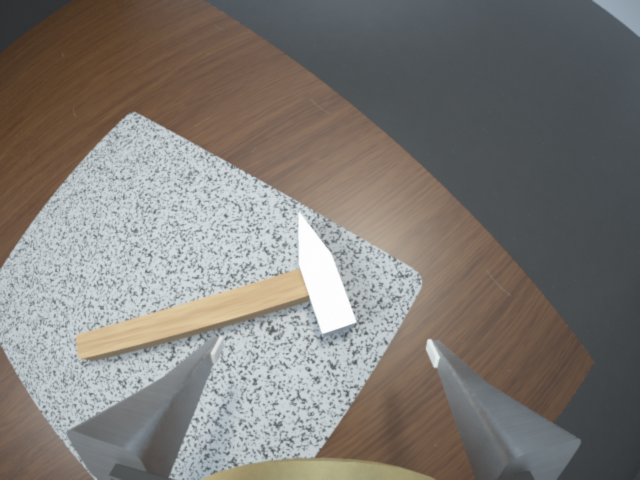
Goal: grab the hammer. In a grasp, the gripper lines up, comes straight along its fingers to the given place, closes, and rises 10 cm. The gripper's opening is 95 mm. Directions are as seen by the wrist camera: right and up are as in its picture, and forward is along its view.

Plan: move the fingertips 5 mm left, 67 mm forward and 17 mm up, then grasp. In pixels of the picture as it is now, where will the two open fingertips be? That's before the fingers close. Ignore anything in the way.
(244, 286) and (389, 289)

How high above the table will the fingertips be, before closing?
12 mm

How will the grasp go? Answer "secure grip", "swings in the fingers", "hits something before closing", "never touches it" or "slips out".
hits something before closing

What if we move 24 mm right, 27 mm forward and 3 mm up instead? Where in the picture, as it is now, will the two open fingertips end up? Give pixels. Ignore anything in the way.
(280, 322) and (451, 321)

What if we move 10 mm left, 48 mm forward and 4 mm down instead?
(230, 324) and (386, 328)

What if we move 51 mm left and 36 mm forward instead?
(162, 318) and (318, 327)

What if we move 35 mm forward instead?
(241, 323) and (407, 325)
